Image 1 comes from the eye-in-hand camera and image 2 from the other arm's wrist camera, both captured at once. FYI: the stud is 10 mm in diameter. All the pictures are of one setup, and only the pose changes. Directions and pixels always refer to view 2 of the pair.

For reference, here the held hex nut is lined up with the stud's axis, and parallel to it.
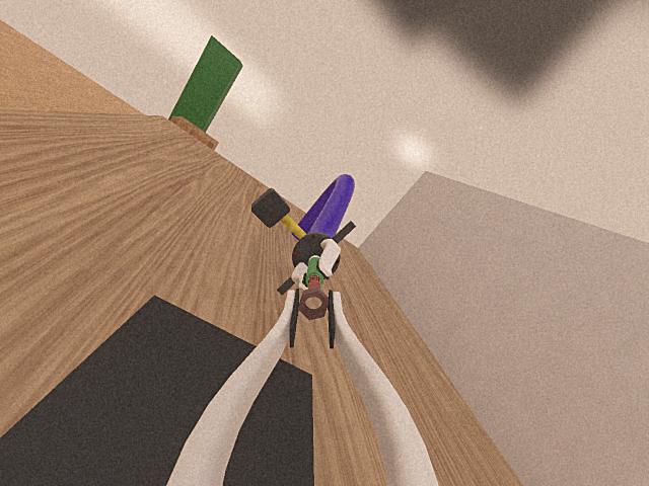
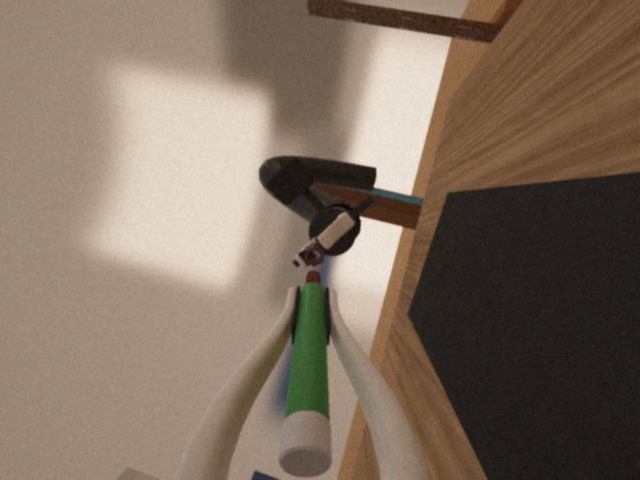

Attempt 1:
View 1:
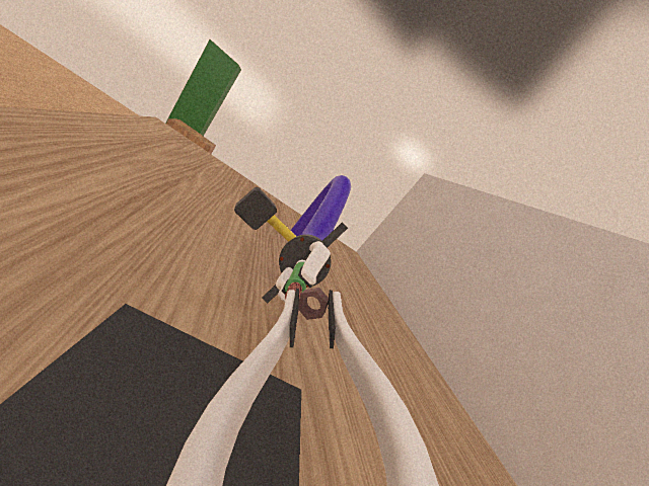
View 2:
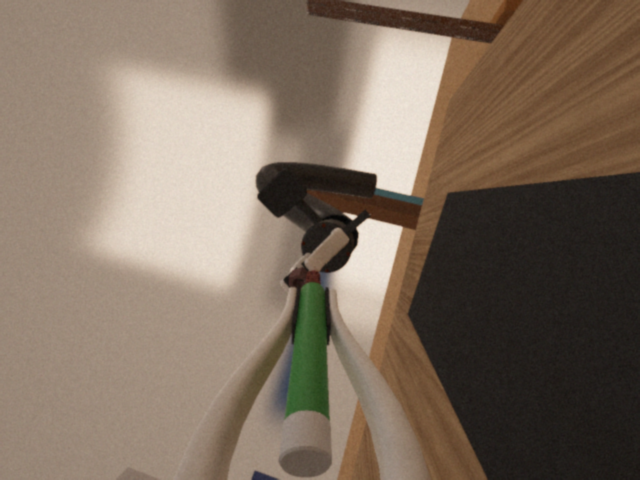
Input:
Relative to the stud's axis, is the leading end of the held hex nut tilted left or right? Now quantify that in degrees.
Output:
Left, 10°
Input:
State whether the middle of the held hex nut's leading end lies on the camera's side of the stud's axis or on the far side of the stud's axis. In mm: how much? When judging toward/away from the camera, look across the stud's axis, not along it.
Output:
Far side, 11 mm
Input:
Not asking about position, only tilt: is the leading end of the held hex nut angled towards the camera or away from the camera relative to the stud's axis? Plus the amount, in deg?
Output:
Away, 12°
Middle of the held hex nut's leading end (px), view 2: (299, 284)
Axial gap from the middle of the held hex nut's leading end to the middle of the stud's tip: 5 mm

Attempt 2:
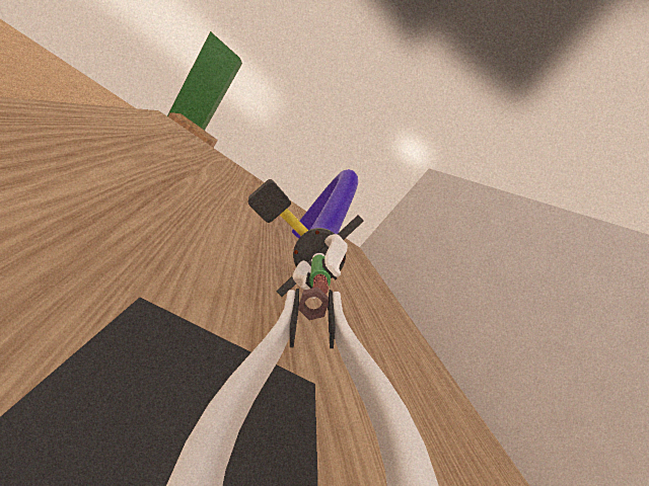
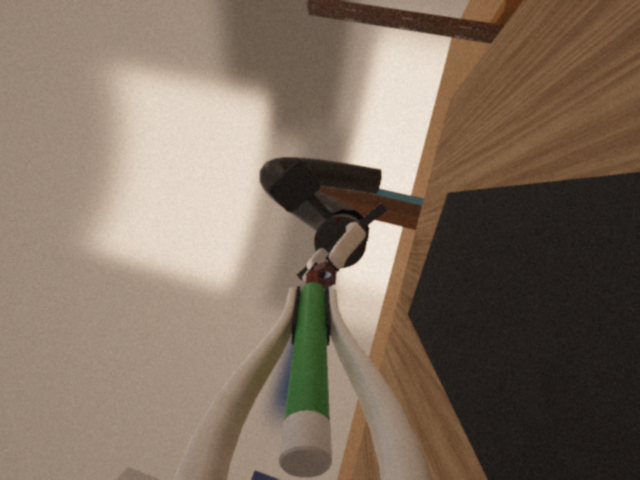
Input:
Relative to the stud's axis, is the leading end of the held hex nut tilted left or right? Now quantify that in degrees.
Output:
0°
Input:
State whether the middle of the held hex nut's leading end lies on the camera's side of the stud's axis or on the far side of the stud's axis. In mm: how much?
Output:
Far side, 3 mm
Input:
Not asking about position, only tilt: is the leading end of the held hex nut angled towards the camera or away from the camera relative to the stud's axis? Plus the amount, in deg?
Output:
0°
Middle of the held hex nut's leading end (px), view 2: (324, 278)
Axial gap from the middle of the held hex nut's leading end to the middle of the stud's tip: 1 mm

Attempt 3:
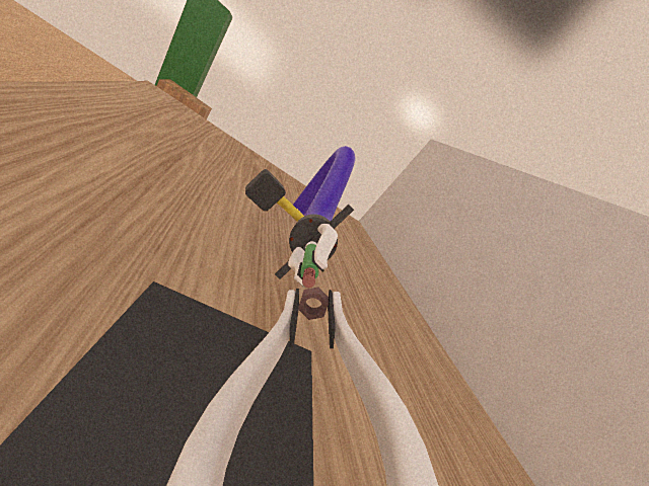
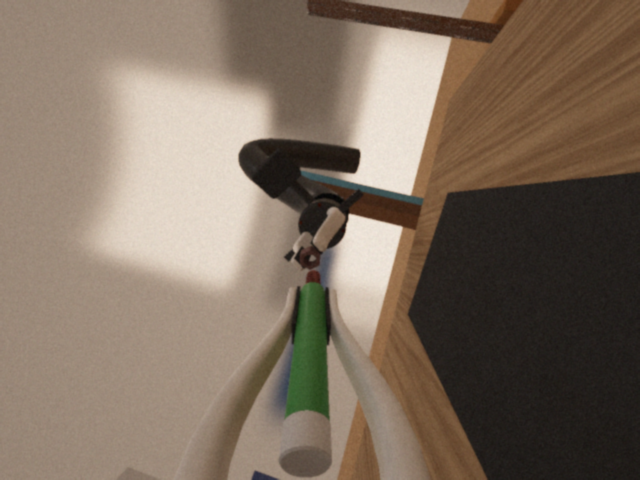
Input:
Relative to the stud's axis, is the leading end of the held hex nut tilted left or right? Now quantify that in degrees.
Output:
Left, 3°
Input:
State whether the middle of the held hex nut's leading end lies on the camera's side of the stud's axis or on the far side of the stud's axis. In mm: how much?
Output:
Far side, 3 mm
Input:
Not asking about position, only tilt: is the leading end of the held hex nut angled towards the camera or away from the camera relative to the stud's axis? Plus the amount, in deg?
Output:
Away, 3°
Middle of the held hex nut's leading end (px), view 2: (309, 260)
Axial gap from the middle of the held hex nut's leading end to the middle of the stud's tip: 29 mm
